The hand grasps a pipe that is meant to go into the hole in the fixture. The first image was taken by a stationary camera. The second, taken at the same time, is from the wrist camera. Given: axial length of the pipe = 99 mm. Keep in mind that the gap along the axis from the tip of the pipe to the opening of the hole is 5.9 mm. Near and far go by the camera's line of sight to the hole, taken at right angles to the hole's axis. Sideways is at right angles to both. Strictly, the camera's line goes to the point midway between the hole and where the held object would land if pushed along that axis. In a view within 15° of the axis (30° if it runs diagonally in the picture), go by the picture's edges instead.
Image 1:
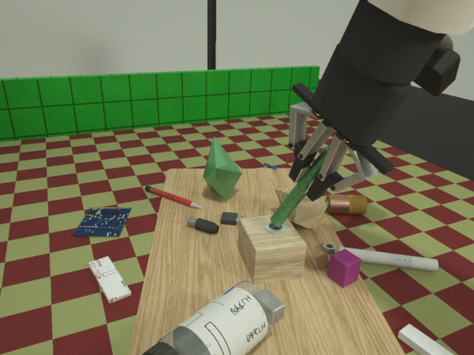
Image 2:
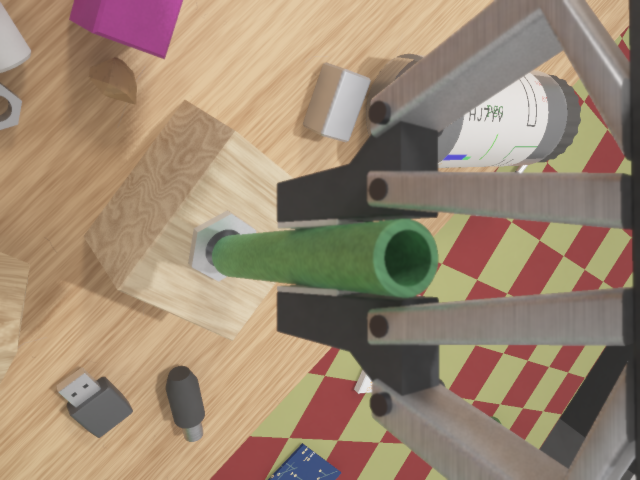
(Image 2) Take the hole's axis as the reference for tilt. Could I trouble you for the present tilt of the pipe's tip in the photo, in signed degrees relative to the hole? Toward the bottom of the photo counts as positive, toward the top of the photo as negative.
+12°
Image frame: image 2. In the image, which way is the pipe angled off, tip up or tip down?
Tip down
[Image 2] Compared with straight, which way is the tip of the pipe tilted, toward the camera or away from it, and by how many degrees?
Away from the camera, 25°
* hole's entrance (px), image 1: (275, 226)
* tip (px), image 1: (275, 221)
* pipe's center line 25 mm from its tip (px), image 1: (288, 205)
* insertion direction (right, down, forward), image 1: [-0.03, 0.91, 0.42]
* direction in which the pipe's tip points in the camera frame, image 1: [-0.46, 0.71, 0.53]
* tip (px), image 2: (232, 256)
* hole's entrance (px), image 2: (224, 248)
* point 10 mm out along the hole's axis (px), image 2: (238, 261)
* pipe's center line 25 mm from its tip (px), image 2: (259, 256)
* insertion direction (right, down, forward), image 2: [-0.56, -0.42, 0.72]
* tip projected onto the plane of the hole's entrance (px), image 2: (224, 248)
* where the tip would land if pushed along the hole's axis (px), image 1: (275, 226)
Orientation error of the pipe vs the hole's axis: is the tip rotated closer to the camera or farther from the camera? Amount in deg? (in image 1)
8° farther
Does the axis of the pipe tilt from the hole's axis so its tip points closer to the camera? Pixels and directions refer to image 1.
no
